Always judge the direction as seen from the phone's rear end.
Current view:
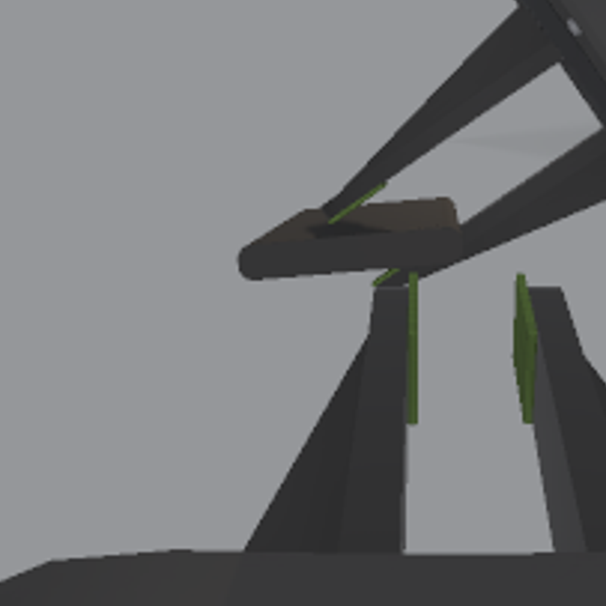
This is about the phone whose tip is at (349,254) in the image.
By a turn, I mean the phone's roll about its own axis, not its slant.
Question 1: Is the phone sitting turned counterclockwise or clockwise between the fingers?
counterclockwise

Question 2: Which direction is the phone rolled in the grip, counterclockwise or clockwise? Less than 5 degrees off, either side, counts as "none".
counterclockwise
